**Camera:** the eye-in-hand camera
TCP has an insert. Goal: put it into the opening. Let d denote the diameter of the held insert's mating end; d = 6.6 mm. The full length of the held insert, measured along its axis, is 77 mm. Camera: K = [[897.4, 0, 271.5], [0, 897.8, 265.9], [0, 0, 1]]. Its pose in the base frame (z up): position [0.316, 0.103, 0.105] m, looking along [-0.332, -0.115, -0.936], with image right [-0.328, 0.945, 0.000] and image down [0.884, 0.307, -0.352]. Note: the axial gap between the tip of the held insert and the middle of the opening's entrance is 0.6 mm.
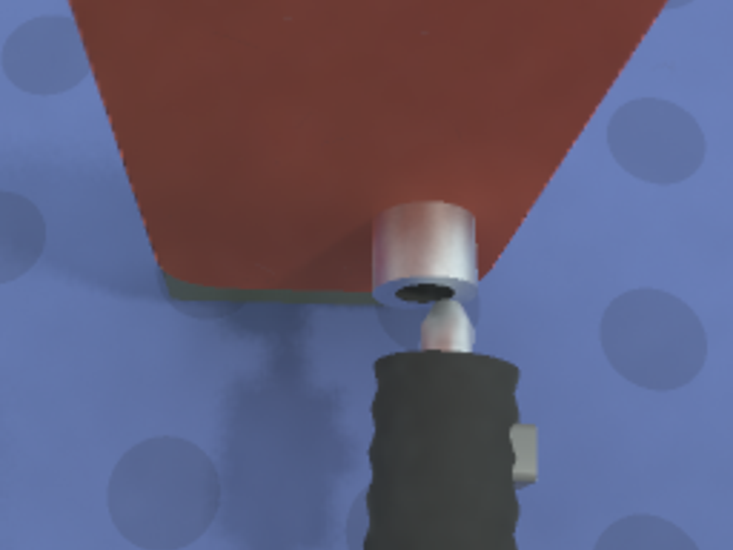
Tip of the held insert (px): [447, 304]
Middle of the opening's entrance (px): [425, 293]
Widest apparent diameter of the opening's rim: 58 px
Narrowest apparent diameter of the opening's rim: 18 px
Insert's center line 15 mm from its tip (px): [444, 419]
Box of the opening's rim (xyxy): [396, 284, 454, 302]
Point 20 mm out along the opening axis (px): [430, 453]
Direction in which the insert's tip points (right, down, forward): [0.10, -0.93, 0.35]
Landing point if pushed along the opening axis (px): [447, 299]
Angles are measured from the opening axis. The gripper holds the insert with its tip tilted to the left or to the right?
The tip is tilted to the right.
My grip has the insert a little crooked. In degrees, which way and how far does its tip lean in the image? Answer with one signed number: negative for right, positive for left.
-4°
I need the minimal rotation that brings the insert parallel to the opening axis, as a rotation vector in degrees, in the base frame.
[0, 0, 4]
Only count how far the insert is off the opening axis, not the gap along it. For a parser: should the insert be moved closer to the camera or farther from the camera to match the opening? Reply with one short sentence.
It should be moved closer to the camera.
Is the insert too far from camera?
Yes
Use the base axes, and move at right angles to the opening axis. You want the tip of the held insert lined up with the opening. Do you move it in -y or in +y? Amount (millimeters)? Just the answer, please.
-y, 3.1 mm
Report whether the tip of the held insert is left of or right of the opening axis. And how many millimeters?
Right, 2.8 mm
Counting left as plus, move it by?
2.8 mm
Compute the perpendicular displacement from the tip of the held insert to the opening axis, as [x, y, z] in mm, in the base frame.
[1.0, -3.1, 2.1]
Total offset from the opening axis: 3.9 mm
